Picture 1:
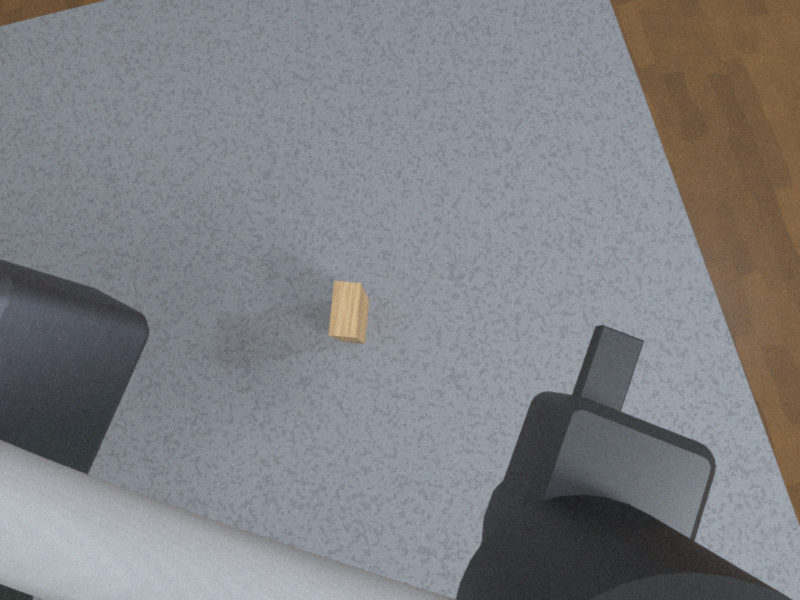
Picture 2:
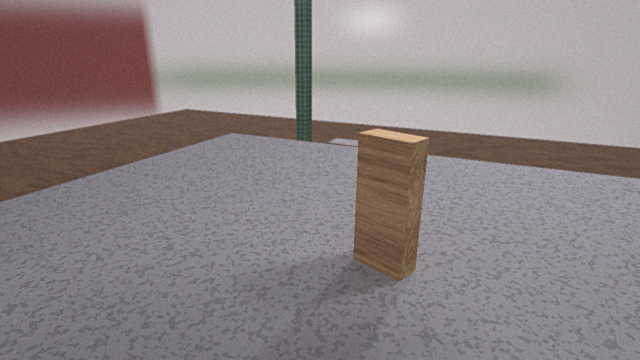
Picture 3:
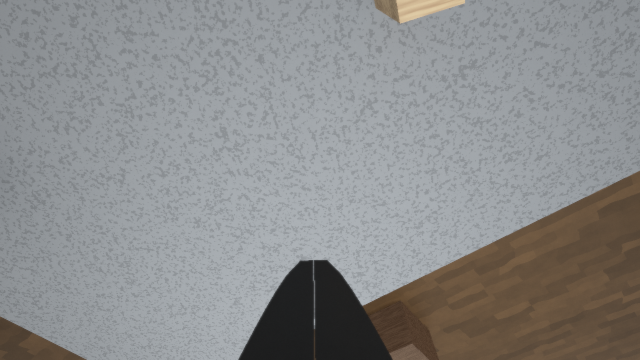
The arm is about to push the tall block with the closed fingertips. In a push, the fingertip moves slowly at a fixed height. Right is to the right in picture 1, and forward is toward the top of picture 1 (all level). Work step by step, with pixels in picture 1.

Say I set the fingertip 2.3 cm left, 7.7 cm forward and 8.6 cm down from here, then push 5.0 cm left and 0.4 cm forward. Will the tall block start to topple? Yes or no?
Center of mass: (351, 315)
Path: (423, 319) to (332, 312)
The push is 4.9 cm up, and the edge of the base is 0.7 cm past the center of mass.
Tipping takes table friction over about 0.1, and most tables have more.
Answer: Yes
